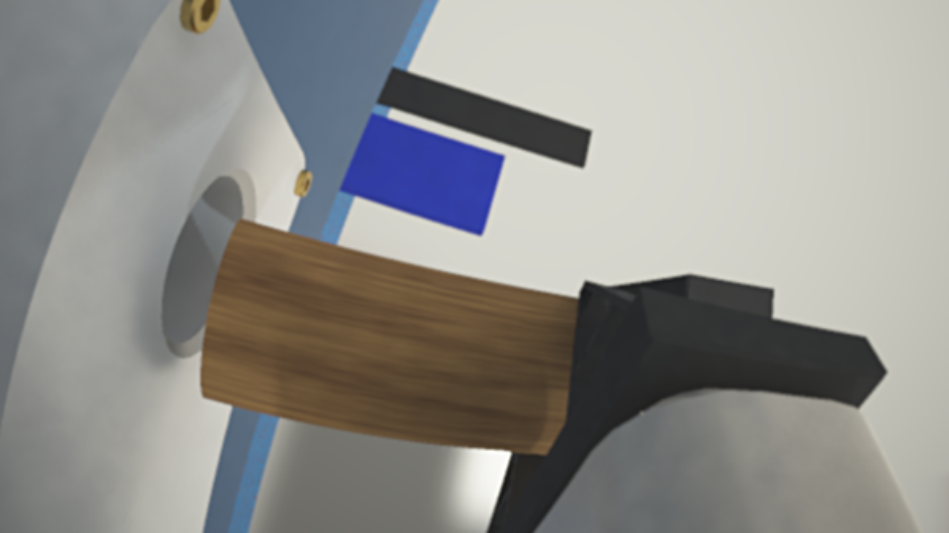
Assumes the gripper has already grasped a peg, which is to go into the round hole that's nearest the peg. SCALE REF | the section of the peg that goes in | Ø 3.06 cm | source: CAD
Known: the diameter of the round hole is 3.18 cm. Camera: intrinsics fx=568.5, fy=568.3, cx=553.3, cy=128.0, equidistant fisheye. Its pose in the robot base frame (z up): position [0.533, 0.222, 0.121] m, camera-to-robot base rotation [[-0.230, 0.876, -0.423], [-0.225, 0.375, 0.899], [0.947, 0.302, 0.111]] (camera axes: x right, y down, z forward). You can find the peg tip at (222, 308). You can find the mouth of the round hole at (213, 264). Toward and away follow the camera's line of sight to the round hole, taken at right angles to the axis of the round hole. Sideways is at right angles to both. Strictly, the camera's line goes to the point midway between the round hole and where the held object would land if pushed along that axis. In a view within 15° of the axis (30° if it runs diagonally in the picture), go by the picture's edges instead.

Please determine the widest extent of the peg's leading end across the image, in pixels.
184 px

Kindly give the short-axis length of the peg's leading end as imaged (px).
24 px

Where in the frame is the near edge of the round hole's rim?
(180, 246)

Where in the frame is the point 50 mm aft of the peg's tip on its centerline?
(504, 368)

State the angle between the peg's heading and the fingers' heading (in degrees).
103 deg

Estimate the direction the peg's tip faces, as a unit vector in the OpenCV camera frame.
[-0.90, -0.28, -0.35]

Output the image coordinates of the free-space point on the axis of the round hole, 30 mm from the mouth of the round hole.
(369, 323)

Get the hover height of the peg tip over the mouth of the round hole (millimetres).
6.4 mm

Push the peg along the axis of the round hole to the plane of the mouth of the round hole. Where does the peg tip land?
(190, 293)

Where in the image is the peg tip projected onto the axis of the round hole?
(244, 277)

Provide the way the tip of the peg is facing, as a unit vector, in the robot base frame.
[0.11, -0.22, -0.97]

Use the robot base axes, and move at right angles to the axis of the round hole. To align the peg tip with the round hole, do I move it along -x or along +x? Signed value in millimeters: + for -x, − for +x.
6.3

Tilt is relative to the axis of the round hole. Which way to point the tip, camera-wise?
Away from the camera.

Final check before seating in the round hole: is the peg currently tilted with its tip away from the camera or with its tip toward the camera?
It is tilted with its tip 12° toward the camera.

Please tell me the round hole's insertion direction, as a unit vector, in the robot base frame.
[0.00, 0.00, -1.00]

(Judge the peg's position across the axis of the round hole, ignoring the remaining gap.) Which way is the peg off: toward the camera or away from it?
Toward the camera, 5.8 mm.

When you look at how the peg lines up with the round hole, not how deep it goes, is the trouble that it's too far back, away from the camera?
No

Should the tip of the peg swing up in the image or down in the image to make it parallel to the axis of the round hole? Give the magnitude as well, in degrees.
up, 6 deg

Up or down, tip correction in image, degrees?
Up 6°

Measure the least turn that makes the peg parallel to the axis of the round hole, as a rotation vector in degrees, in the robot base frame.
[13, 6, 0]

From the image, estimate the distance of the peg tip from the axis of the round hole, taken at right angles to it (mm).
8.6 mm
